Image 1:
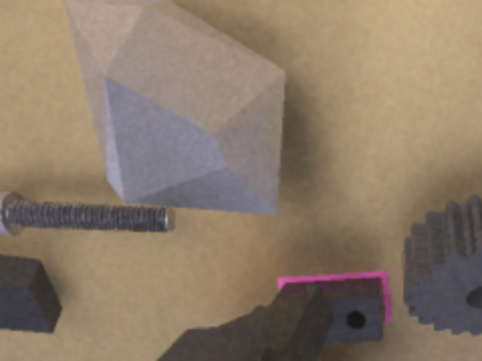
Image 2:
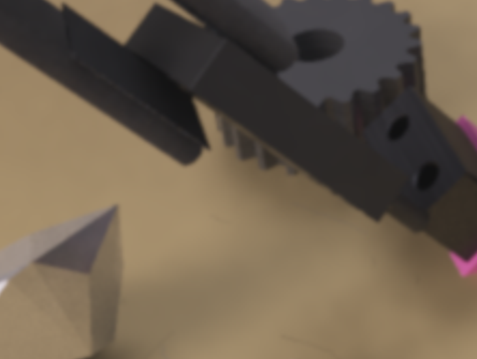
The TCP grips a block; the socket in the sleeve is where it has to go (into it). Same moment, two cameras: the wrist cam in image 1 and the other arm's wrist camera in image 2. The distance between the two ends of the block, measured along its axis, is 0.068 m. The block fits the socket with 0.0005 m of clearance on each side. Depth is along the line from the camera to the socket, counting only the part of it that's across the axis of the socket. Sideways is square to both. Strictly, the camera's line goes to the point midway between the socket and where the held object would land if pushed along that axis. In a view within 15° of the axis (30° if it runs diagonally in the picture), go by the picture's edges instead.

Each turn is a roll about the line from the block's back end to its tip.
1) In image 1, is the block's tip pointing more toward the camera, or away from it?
Away

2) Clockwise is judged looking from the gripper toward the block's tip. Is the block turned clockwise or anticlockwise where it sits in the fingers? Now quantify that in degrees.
Anticlockwise, 20°

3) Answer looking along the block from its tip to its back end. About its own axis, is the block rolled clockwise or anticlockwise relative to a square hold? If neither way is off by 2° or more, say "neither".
Clockwise

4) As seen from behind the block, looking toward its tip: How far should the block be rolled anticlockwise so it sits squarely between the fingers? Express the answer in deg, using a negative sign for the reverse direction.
-20

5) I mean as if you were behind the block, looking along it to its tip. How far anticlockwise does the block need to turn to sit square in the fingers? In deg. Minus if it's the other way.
-20
